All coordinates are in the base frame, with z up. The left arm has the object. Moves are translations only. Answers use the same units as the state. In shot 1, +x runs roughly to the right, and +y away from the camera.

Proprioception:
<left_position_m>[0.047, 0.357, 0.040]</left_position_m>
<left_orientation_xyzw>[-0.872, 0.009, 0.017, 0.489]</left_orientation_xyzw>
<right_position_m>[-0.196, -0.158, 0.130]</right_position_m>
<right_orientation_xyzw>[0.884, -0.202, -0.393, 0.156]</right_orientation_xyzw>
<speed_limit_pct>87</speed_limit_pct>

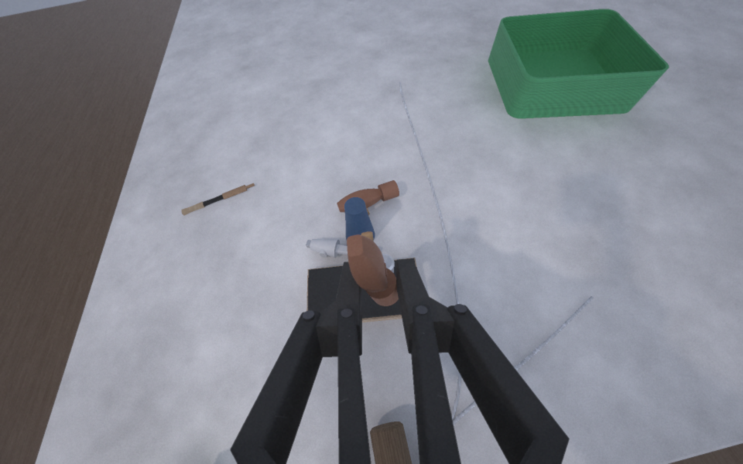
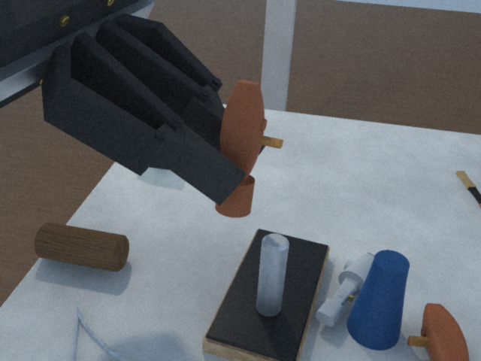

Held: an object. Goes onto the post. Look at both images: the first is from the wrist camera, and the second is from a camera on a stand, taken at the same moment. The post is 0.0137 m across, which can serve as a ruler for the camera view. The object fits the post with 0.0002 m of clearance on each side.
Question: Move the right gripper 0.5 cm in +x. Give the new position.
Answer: [-0.191, -0.158, 0.130]
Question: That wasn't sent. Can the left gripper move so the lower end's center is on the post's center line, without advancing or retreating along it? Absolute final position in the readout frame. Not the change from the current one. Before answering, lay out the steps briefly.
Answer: Now at [0.047, 0.357, 0.040]
Move by [0.001, 0.024, 0.000]
x: 0.047 + 0.001 = 0.048
y: 0.357 + 0.024 = 0.381
z: 0.040 + 0.000 = 0.040
=> [0.048, 0.381, 0.040]
